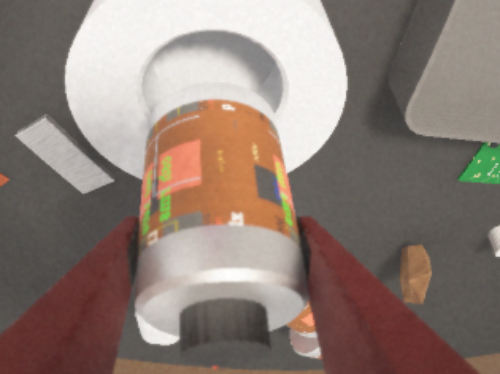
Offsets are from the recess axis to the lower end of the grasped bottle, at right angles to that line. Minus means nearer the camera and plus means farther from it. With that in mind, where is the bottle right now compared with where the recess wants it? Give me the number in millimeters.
+9 mm
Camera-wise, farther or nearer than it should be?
Farther
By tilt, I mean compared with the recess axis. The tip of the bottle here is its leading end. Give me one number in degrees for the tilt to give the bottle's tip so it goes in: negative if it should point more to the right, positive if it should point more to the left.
-3°
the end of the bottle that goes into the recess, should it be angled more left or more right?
right
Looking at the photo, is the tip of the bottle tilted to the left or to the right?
To the left.
